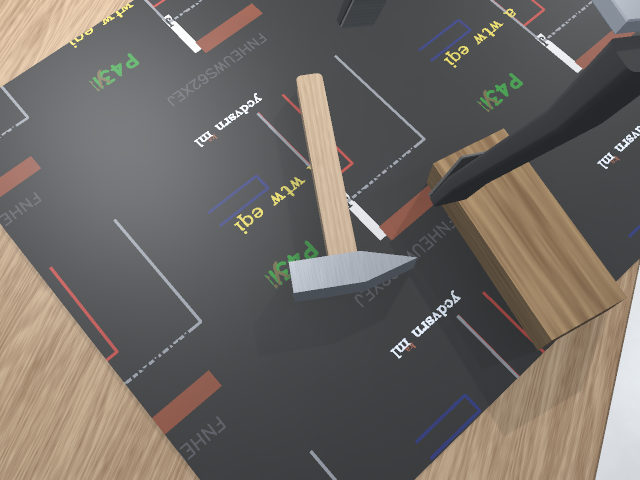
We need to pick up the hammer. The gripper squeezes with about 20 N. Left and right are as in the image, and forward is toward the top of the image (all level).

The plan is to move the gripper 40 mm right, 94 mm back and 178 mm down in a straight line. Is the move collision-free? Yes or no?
Yes
